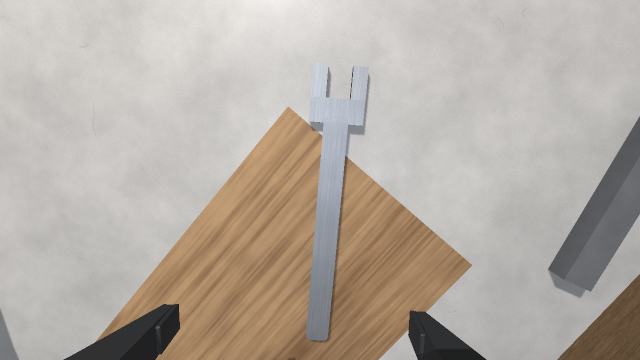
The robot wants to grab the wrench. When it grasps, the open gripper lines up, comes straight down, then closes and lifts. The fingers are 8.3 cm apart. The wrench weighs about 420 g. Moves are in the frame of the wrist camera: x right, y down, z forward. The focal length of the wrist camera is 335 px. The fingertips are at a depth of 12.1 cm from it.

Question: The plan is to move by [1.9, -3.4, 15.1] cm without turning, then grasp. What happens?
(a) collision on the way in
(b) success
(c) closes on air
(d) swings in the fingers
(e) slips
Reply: b

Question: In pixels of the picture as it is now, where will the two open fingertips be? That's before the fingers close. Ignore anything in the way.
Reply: [281, 199] and [383, 202]

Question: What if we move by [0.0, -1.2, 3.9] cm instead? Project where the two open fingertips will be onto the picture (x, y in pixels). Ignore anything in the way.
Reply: [213, 258] and [386, 262]

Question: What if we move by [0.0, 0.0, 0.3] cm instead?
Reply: [183, 312] and [406, 319]

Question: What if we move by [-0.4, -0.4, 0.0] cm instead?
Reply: [168, 306] and [397, 312]

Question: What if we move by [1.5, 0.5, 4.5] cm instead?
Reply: [248, 289] and [415, 294]

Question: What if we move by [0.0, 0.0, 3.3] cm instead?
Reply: [209, 287] and [389, 292]

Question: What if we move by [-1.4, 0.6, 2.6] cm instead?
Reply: [172, 305] and [359, 311]
